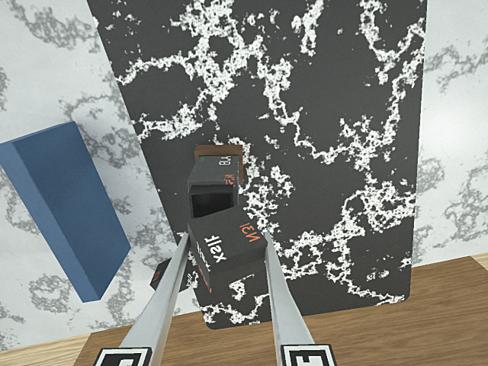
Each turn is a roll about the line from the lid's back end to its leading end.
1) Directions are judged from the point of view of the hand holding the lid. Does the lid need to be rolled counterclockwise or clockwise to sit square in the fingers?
counterclockwise
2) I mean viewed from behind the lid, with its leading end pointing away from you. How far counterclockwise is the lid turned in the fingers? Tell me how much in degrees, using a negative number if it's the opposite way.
-3.8
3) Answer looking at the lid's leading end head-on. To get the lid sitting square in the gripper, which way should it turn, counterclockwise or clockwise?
clockwise
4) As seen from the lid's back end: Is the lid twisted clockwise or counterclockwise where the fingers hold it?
clockwise
